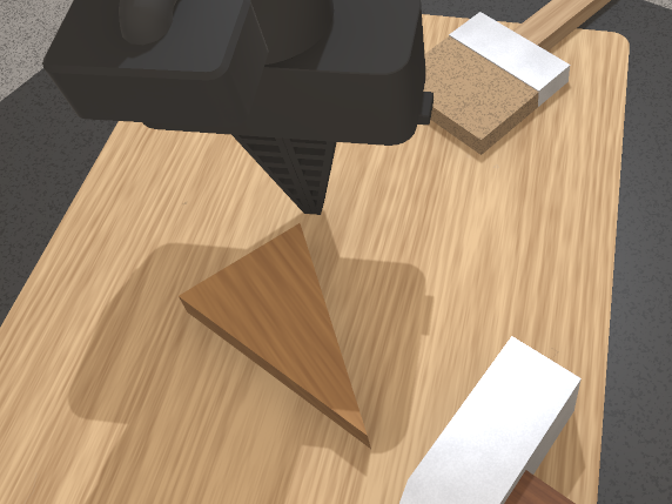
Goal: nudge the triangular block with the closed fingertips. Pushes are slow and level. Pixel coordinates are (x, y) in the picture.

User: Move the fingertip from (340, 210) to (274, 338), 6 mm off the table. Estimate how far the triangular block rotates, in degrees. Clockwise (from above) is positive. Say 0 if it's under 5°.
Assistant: -23
